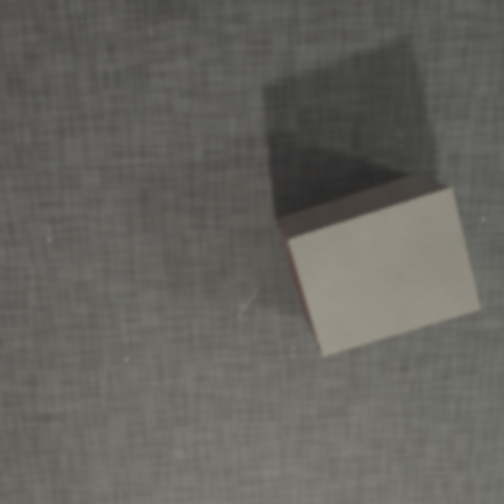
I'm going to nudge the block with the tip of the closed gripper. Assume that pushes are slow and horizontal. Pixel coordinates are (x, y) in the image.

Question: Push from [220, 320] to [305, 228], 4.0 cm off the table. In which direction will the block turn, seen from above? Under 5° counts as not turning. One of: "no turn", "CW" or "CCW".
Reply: CW
